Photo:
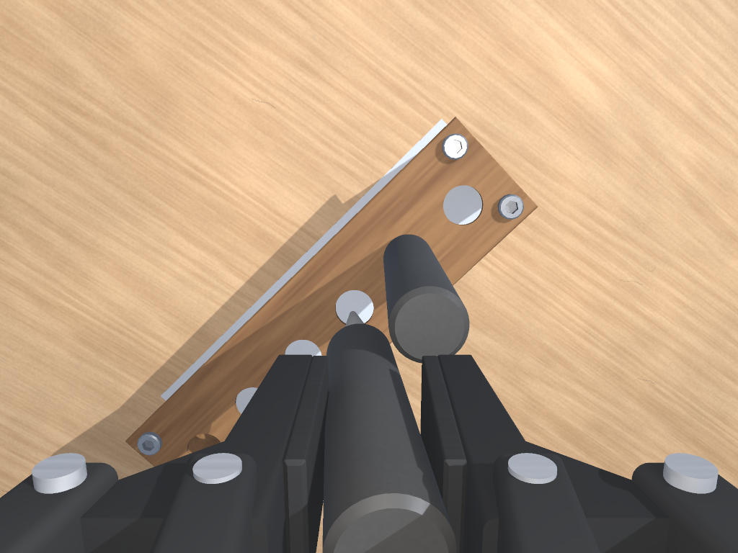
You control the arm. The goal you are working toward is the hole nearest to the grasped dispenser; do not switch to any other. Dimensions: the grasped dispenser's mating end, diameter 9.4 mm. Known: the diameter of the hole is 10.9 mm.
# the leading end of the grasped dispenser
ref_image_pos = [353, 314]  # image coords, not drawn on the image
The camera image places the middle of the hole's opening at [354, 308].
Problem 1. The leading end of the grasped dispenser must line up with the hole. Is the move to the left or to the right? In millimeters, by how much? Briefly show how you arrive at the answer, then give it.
Tip at [353, 314], hole at [354, 308]
Gap along the axis ≈ 9.6 mm
Pushed straight in, it lands at [354, 305]
Its miss has a component of 0.2 px to the left
Scale that way ≈ 3.54 px/mm
Offset = 0.2 / 3.54 = 0.1 mm
=> Right, 0.1 mm
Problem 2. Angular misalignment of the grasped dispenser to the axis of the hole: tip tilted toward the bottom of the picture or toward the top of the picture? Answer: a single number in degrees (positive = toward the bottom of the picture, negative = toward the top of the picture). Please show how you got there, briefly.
Tip at [353, 314]
50 mm back along its center line: [363, 380]
If it were straight, that would be at [343, 386]
The difference has a component of 5.7 px toward the top of the picture
At about 5.13 px/mm, that's 5.7 / 5.13 = 1.1 mm
Its tail end leans asin(1.1 / 50) = 1° that way, so its tip points toward the bottom of the picture
=> 1
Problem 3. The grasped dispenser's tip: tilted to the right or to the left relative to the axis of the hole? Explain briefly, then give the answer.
Tip at [353, 314]
50 mm back along its center line: [363, 380]
If it were straight, that would be at [343, 386]
The difference has a component of 20.2 px to the right
At about 5.45 px/mm, that's 20.2 / 5.45 = 3.7 mm
Its tail end leans asin(3.7 / 50) = 4° that way, so its tip points to the left
=> Left
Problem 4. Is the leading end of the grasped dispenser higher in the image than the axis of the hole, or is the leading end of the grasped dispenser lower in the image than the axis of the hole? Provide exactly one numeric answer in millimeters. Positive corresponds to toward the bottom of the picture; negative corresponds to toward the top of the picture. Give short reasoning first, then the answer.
Tip at [353, 314], hole at [354, 308]
Gap along the axis ≈ 9.6 mm
Pushed straight in, it lands at [354, 305]
Its miss has a component of 3.4 px toward the top of the picture
Scale that way ≈ 3.42 px/mm
Offset = 3.4 / 3.42 = 1.0 mm
=> -1.0
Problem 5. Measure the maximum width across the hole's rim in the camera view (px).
38 px
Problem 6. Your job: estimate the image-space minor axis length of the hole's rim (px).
37 px
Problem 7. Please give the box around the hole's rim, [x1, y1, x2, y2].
[335, 290, 373, 327]
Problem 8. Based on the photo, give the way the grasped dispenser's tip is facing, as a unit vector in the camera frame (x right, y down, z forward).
[-0.07, -0.18, 0.98]
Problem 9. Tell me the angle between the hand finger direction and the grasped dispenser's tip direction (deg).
5°
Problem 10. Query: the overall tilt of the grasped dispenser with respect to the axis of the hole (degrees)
4°
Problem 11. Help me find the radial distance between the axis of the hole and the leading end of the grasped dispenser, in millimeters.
1.0 mm
